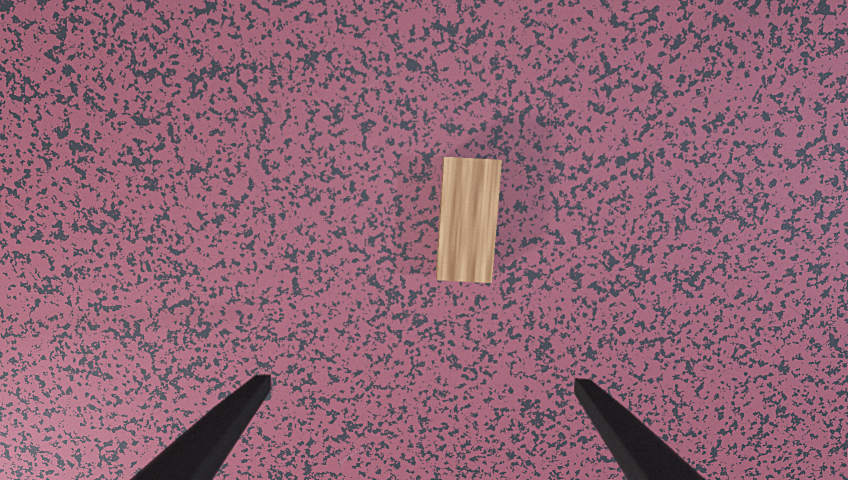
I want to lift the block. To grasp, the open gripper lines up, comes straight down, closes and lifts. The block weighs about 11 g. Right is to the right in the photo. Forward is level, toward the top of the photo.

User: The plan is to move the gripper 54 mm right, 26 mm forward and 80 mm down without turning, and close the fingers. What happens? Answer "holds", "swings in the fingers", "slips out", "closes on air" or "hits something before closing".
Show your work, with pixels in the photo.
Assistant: Open fingertips: (447, 243) and (641, 245)
Their height above the table: 7 mm
Way in: a finger hits the block at (448, 241).
Answer: hits something before closing

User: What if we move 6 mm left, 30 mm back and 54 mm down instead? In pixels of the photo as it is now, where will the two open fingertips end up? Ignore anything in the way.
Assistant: (303, 389) and (513, 392)

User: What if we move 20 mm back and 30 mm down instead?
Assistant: (301, 394) and (544, 397)

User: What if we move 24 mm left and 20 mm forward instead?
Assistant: (180, 312) and (491, 316)

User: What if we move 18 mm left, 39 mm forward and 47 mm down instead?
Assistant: (258, 221) and (490, 224)

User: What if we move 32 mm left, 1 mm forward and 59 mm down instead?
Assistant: (239, 310) and (450, 312)
